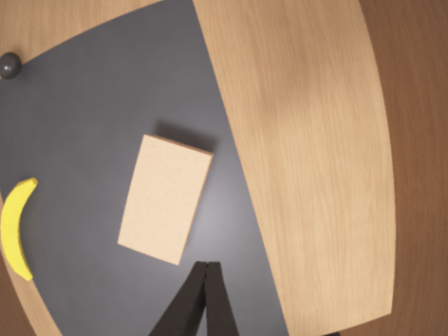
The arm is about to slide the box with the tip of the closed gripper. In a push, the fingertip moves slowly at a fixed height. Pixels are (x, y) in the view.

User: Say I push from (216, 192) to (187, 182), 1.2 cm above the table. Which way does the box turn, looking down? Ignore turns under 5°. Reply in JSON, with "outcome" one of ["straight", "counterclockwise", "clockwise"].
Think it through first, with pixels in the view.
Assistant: In the view, it goes mostly left.
The center of mass is at (165, 198).
The push's line passes above the center of mass.
Pushing left, above the center of mass, turns it counterclockwise.
Answer: {"outcome": "counterclockwise"}
